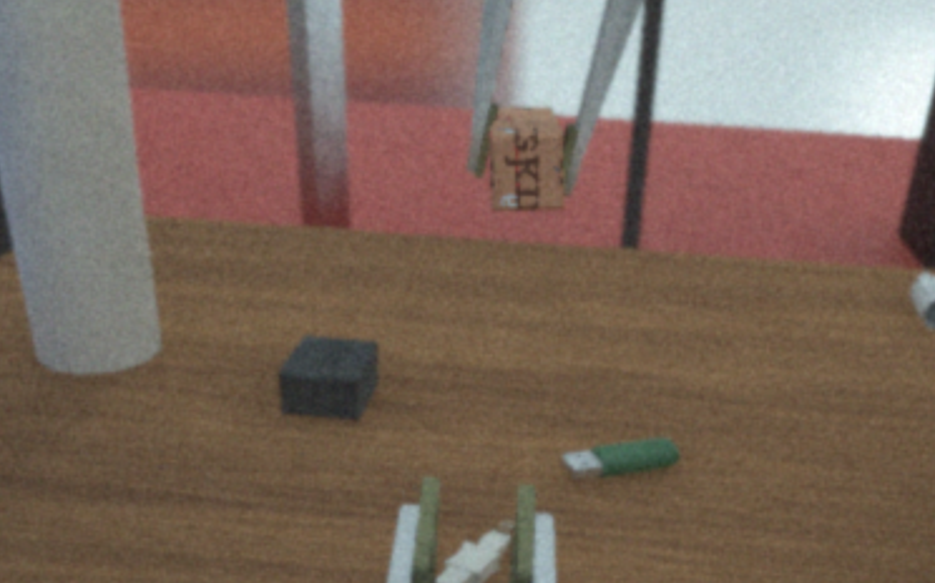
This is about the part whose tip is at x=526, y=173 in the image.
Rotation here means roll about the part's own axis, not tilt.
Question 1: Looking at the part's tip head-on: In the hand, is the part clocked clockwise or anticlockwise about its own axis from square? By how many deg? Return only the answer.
anticlockwise, 15°
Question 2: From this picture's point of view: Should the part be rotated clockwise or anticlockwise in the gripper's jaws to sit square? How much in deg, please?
clockwise, 15°
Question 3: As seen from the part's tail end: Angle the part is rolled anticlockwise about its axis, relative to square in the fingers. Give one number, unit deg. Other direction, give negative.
-15
